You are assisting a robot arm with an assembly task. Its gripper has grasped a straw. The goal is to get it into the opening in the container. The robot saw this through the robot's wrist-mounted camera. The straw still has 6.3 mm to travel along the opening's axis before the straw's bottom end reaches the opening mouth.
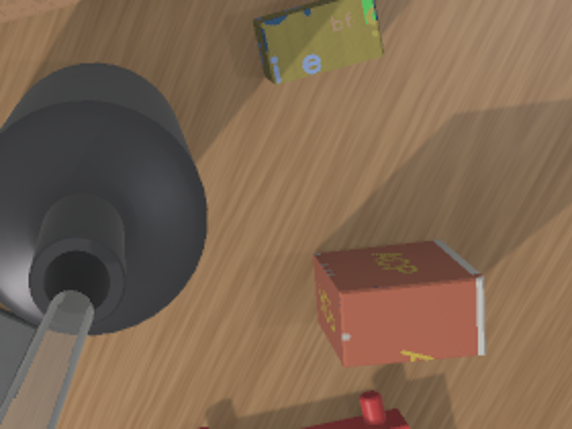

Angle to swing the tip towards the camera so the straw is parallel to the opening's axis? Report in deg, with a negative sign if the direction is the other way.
0
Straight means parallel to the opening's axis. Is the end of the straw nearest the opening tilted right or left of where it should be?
right
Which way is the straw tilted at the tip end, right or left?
Right
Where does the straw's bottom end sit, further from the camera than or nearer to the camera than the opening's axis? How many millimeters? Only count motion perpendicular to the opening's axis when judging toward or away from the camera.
further, 2.8 mm
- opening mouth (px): (76, 282)
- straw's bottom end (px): (71, 311)
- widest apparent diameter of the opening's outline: 67 px
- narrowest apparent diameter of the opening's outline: 63 px
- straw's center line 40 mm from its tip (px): (27, 420)
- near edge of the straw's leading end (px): (73, 290)
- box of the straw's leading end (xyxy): [49, 290, 93, 332]
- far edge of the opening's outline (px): (73, 313)
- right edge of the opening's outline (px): (110, 286)
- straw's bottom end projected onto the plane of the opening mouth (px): (73, 298)
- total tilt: 5°
